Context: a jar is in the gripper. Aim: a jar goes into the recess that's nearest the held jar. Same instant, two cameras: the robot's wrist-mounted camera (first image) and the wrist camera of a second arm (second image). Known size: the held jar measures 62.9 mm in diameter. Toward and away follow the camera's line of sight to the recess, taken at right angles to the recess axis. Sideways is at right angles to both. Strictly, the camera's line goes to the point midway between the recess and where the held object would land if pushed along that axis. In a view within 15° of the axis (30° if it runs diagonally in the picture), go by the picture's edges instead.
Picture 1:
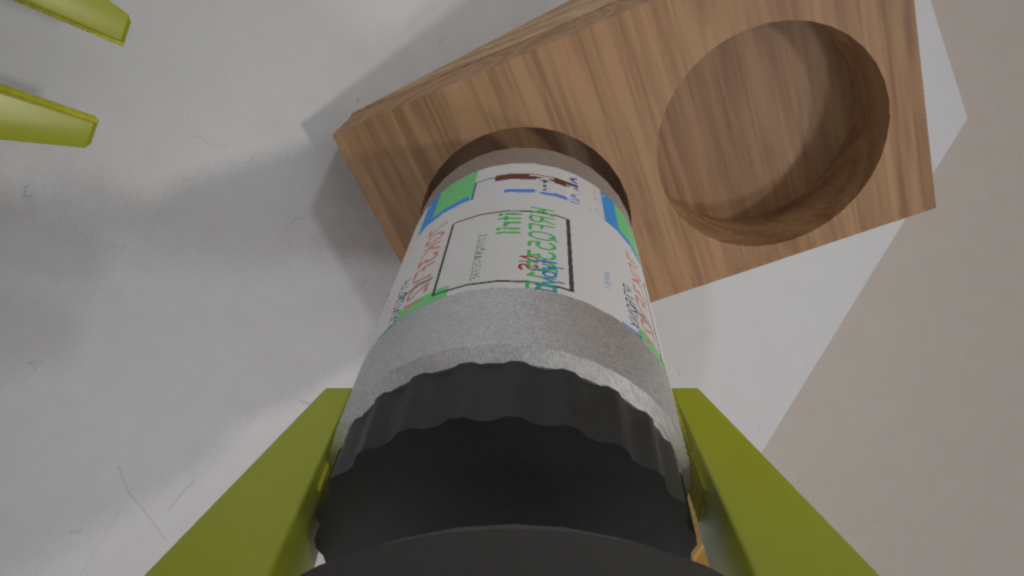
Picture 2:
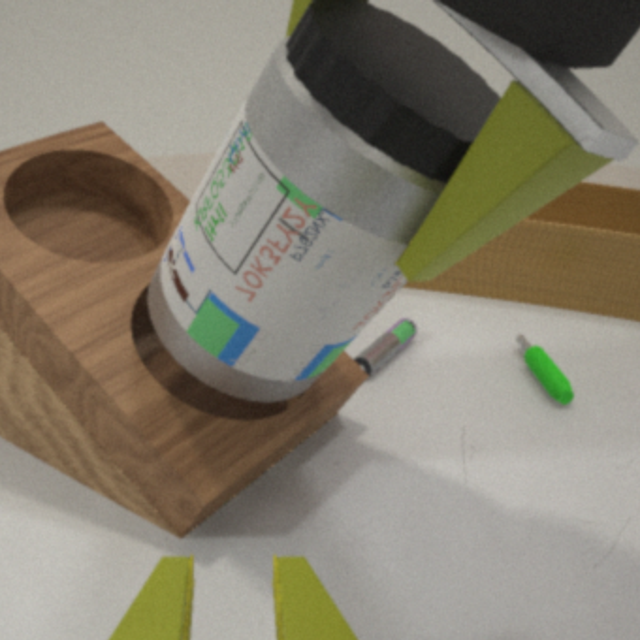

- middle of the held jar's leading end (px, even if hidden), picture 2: (237, 322)
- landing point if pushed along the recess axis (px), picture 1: (524, 236)
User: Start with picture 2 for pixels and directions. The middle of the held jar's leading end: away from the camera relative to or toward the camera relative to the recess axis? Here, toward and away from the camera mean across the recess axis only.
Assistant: away
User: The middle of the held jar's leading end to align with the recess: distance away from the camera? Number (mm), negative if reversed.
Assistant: -0.8
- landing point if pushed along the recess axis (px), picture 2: (229, 338)
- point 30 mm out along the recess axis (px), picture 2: (258, 278)
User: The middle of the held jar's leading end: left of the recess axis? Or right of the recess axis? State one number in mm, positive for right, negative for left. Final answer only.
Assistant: 1.2
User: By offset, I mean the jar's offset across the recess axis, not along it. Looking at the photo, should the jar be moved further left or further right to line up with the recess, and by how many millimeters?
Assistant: Further left, 1.2 mm
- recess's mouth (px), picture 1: (525, 232)
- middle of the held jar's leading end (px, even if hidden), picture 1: (524, 248)
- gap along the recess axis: 8.5 mm
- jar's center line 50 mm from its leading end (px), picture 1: (517, 351)
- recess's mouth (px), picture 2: (225, 338)
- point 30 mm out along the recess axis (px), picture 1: (526, 277)
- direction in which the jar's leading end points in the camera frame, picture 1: [0.05, -0.52, 0.85]
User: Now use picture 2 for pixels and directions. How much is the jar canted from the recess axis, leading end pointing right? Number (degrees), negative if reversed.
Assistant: -4
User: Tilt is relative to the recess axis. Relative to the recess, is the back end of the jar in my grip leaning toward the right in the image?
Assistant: Yes
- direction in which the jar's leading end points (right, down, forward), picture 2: [-0.41, 0.46, 0.79]
